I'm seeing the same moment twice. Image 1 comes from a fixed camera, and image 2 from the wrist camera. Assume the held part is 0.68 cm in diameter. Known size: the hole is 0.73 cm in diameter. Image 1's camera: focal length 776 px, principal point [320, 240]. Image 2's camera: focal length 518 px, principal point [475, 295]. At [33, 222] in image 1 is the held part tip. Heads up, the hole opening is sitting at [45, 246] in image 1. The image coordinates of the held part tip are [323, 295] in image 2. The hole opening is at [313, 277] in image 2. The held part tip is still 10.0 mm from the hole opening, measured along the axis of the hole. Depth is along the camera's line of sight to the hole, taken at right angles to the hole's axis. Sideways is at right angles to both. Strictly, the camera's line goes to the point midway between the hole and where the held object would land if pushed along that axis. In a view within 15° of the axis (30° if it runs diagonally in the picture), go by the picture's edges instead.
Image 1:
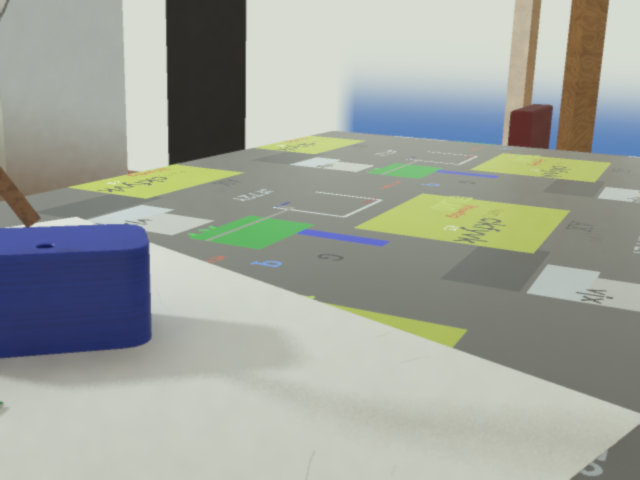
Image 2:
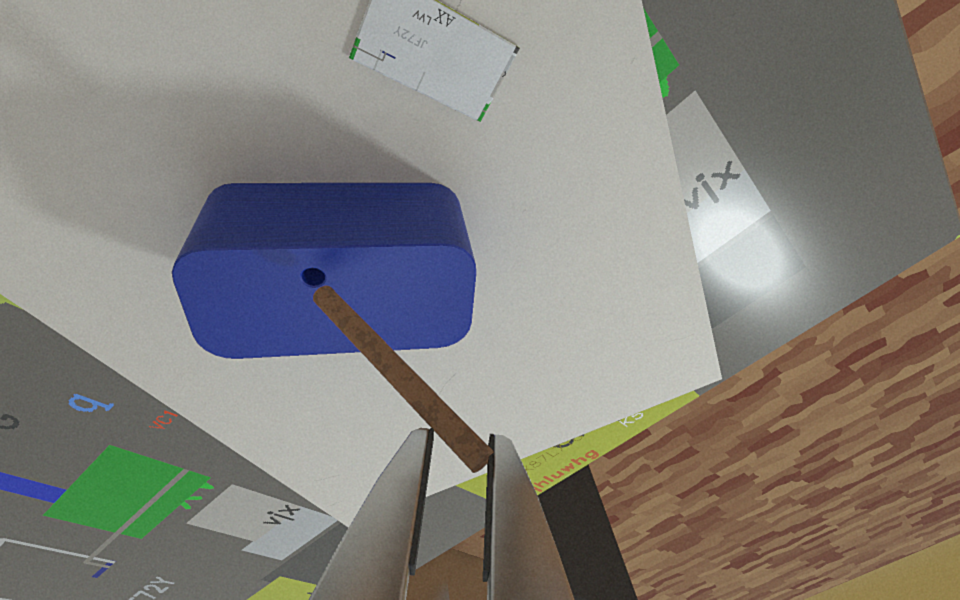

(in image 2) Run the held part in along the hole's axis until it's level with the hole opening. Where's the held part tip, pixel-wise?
[325, 275]
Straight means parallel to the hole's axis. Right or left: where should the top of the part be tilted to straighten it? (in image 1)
right
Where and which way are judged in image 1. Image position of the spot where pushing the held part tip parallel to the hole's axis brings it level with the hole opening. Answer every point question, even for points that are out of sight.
[35, 246]
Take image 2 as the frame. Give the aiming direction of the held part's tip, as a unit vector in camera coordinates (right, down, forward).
[-0.66, -0.53, 0.54]
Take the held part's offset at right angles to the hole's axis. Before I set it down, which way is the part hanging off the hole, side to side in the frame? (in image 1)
Left
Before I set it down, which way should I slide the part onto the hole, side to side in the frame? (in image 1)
Right
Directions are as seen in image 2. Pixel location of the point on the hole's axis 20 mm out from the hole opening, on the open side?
[307, 319]
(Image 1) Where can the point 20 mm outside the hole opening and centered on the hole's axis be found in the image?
[42, 198]
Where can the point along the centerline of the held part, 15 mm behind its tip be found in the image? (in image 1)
[10, 192]
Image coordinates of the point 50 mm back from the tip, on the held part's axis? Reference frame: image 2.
[422, 398]
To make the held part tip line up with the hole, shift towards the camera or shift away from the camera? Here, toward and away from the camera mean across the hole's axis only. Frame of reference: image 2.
Away
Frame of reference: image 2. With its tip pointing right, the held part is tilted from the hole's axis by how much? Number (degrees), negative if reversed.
-32
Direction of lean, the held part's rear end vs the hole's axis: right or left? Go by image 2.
Right
